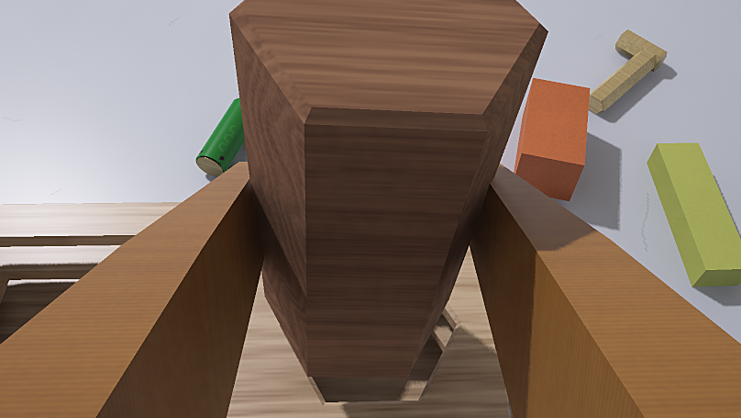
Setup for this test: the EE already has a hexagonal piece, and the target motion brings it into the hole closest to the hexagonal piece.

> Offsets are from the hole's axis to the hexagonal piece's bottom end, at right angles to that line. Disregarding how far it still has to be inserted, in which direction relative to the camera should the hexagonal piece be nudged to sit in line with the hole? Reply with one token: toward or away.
away

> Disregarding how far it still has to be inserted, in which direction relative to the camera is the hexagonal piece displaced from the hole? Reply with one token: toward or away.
toward

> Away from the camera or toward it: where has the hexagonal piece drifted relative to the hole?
Toward it

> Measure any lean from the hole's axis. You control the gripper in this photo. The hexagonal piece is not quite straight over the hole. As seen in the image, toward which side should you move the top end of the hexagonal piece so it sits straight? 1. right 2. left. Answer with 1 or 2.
2

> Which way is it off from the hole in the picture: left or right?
Left
